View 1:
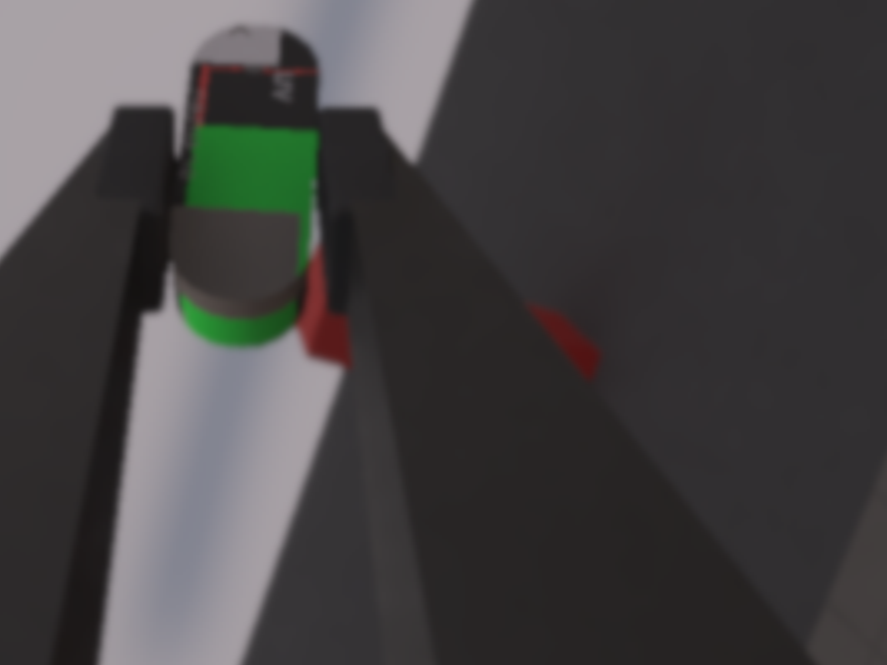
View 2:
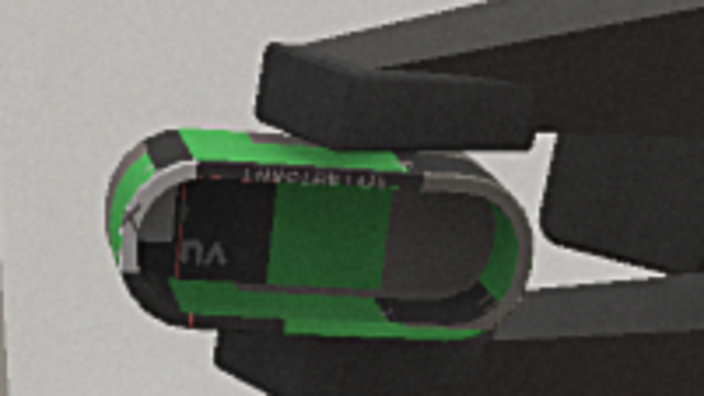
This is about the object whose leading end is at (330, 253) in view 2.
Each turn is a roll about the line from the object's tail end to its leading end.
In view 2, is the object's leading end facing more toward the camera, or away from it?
toward
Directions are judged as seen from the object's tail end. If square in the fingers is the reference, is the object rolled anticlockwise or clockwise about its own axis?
clockwise
